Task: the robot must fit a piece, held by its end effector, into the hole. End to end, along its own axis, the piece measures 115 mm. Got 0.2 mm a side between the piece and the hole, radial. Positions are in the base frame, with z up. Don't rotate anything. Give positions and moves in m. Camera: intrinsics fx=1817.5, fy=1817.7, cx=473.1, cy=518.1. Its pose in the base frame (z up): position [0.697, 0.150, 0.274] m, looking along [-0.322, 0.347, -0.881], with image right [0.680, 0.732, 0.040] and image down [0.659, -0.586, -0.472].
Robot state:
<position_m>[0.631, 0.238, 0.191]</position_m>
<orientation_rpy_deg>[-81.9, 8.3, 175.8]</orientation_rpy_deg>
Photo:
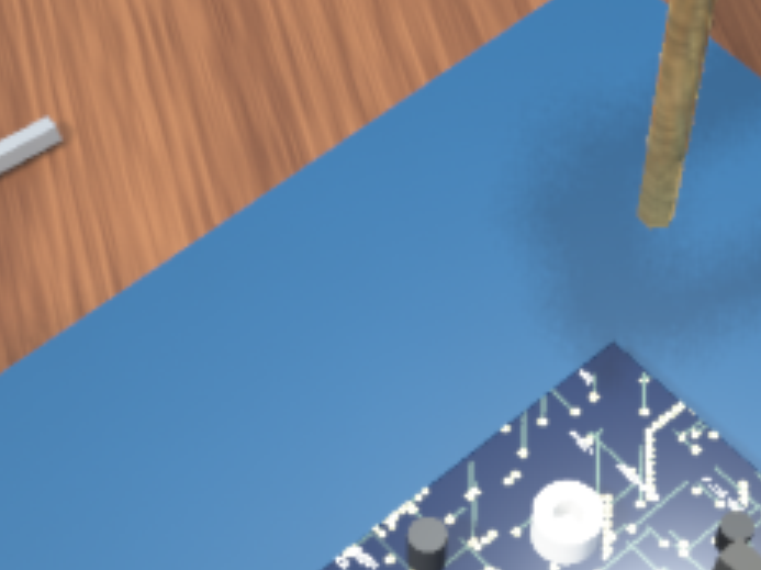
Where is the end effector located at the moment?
[0.631, 0.238, 0.191]
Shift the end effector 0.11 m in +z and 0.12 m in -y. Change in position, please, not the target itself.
[0.000, -0.120, 0.110]
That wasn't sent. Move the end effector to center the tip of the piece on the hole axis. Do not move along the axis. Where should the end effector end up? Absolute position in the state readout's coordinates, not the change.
[0.633, 0.230, 0.191]
